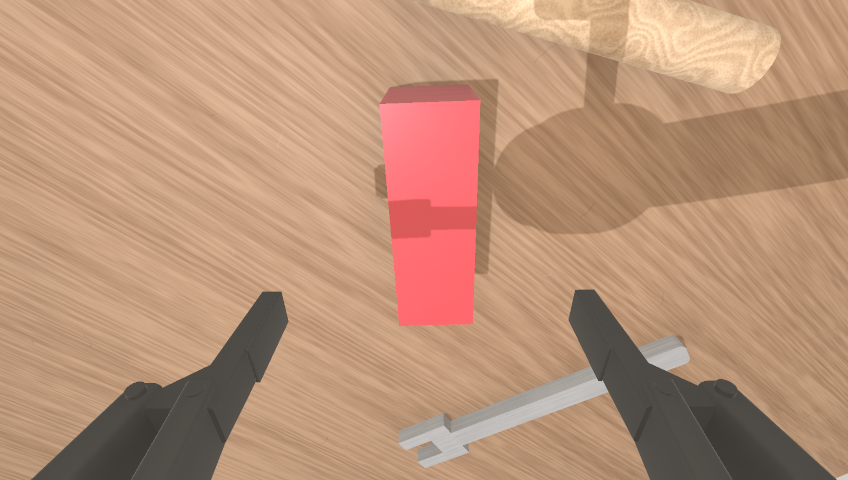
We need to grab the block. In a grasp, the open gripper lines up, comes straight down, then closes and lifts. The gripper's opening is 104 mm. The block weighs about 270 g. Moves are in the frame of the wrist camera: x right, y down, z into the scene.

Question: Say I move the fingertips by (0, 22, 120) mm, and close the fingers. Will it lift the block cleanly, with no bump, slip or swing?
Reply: No

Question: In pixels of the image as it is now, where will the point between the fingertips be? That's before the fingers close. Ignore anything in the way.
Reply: (426, 307)

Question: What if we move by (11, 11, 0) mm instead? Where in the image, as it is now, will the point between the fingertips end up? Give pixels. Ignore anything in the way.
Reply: (456, 335)

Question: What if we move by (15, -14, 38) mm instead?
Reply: (459, 261)

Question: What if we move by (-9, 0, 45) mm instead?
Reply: (407, 289)

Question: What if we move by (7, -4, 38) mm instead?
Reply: (441, 282)

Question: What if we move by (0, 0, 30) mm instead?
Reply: (427, 294)

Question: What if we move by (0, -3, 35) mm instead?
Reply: (427, 286)
